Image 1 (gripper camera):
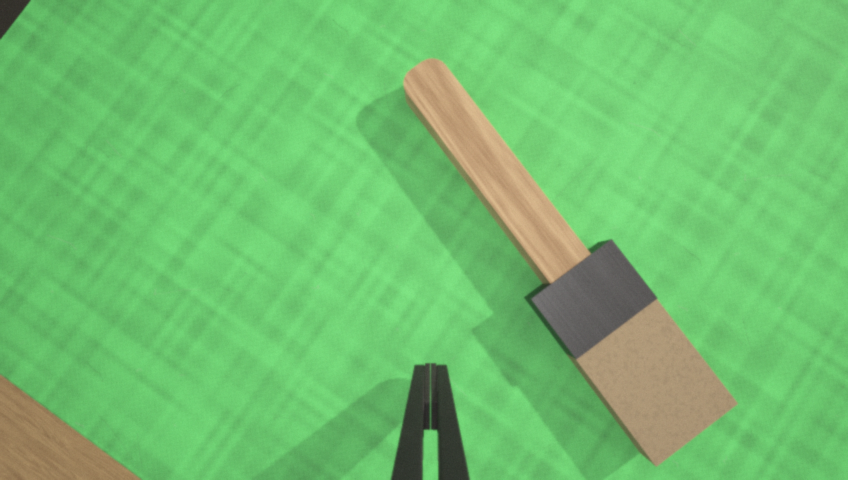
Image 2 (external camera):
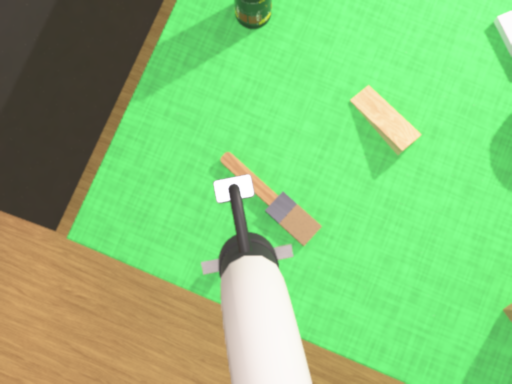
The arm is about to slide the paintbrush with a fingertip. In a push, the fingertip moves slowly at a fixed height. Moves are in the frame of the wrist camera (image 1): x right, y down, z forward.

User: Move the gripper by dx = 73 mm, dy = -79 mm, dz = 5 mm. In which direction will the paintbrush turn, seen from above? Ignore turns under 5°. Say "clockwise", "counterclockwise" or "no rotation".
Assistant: clockwise

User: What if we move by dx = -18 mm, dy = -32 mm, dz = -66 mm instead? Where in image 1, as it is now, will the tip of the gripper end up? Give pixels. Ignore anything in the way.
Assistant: [352, 322]

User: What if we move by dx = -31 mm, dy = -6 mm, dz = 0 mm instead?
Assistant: [346, 359]
